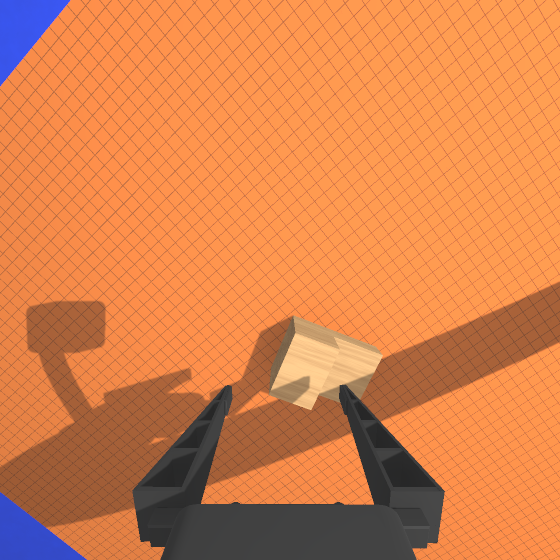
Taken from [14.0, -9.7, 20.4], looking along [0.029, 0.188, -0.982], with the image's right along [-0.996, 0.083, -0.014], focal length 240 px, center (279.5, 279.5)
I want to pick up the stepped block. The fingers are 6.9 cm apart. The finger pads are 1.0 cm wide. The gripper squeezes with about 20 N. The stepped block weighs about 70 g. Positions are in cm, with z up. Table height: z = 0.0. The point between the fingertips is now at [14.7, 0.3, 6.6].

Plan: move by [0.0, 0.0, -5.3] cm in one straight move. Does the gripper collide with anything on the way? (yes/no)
yes

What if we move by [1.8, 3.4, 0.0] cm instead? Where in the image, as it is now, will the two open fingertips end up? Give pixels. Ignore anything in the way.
[211, 438] and [313, 437]

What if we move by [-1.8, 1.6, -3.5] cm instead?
[265, 380] and [352, 379]
